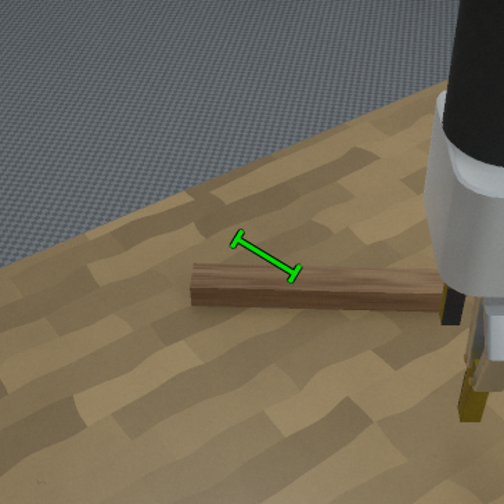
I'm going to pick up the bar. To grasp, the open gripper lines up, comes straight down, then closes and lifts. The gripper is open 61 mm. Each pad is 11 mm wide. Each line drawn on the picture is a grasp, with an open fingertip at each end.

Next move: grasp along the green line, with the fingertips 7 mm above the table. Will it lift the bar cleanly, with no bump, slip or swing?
No
